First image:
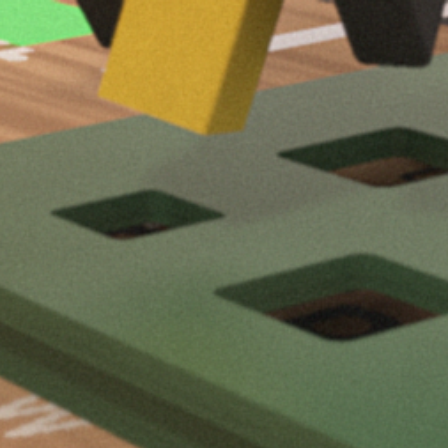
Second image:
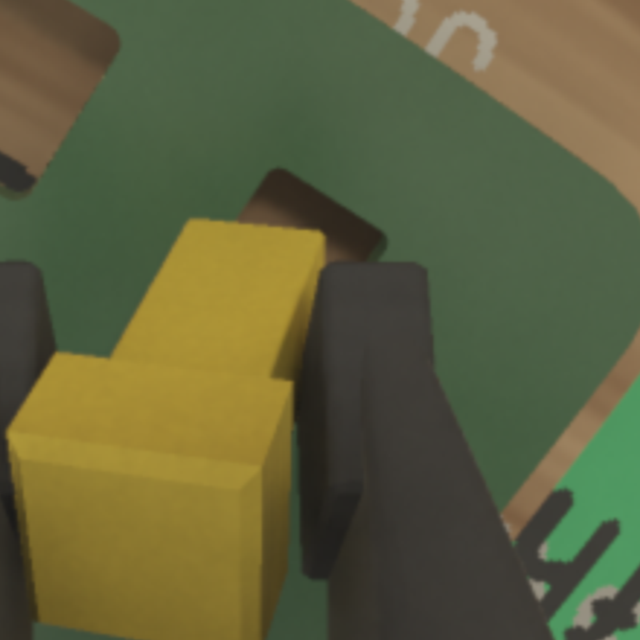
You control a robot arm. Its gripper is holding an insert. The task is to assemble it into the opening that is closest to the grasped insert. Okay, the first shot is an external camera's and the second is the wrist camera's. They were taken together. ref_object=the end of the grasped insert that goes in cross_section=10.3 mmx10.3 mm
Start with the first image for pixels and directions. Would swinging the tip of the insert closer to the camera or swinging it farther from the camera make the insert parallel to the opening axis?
farther
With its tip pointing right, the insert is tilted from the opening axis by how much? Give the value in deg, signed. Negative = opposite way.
-19
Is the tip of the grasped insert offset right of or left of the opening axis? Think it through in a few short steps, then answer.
Tip at (171, 113), opening at (137, 214)
Gap along the axis ≈ 9.4 mm
Pushed straight in, it lands at (174, 219)
Its miss has a component of 36.7 px right
Scale that way ≈ 11.43 px/mm
Offset = 36.7 / 11.43 = 3.2 mm
Answer: right
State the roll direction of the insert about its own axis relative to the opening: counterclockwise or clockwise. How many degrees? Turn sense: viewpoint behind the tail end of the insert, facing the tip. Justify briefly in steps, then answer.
Across its tip, its midline runs from (117, 93) to (225, 133)
Matched to the opening, that would run from (137, 95) to (206, 131)
So it's rolled about 32° counterclockwise
Answer: 32° counterclockwise
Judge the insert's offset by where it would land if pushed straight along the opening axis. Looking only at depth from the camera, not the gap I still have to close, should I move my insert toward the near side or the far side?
Toward the far side.
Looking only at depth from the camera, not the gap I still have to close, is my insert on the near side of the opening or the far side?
It's on the near side.
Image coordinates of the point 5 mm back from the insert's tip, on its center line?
(188, 56)
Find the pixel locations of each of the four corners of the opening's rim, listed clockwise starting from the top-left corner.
(44, 212), (152, 187), (231, 216), (120, 242)
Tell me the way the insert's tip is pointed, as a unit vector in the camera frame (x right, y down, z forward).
[-0.29, 0.91, 0.29]
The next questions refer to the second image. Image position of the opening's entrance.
(294, 259)
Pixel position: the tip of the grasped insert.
(255, 286)
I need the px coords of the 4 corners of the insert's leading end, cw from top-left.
(186, 218), (324, 232), (320, 352), (190, 336)
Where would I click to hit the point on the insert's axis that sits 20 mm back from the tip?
(187, 438)
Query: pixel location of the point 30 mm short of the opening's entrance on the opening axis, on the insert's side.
(332, 398)
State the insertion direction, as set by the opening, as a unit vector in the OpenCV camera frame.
[0.00, -0.38, 0.92]
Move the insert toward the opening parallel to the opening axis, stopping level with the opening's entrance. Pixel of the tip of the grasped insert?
(249, 251)
